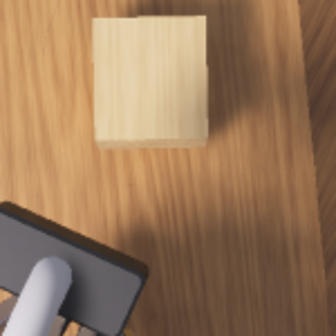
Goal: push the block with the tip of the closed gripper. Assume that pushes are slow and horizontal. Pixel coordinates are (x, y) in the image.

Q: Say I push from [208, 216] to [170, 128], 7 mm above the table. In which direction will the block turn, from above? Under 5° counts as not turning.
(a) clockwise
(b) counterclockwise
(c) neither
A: c

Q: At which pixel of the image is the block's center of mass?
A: [150, 84]

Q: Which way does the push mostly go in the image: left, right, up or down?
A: up
